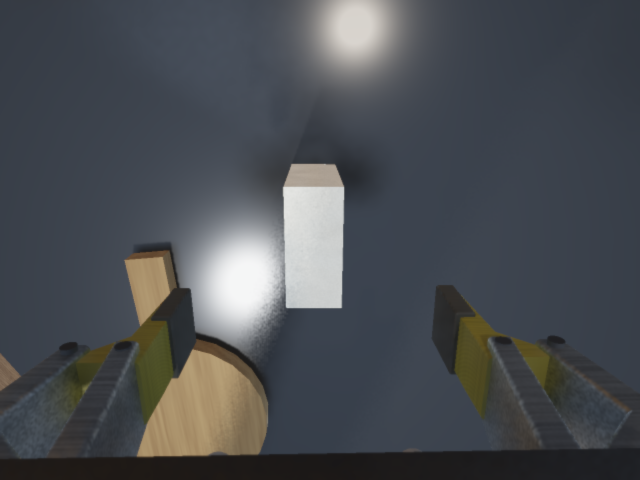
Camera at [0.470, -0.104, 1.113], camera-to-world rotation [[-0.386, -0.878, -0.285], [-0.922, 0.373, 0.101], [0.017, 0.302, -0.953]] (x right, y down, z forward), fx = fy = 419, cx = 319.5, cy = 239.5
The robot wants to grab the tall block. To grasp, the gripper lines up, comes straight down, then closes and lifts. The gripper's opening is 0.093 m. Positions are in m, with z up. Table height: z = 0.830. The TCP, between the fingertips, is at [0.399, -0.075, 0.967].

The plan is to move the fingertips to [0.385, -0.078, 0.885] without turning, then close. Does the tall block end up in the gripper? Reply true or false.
true

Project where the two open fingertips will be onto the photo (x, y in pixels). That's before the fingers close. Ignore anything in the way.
[248, 266] and [407, 265]

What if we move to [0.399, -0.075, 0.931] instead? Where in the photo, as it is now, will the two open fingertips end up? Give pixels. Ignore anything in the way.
[214, 279] and [412, 277]

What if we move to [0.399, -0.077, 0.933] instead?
[218, 279] and [418, 277]
